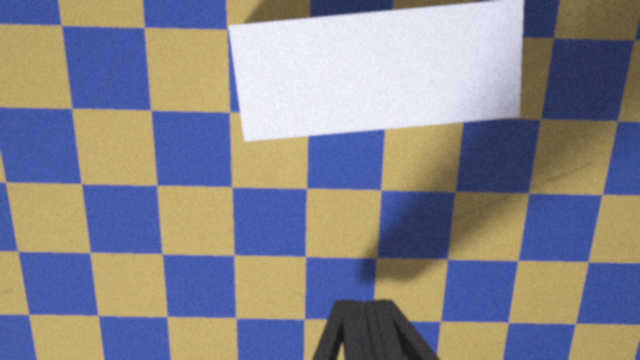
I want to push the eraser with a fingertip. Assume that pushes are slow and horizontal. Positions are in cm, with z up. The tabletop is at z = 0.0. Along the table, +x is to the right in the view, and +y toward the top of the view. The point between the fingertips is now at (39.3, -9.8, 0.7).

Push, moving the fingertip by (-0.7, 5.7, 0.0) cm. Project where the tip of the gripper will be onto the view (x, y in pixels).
(333, 50)

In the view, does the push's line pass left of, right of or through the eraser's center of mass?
Left of it

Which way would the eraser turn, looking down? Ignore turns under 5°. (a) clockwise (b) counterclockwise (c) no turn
a

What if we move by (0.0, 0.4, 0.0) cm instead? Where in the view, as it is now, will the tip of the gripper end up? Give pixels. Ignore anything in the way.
(363, 296)
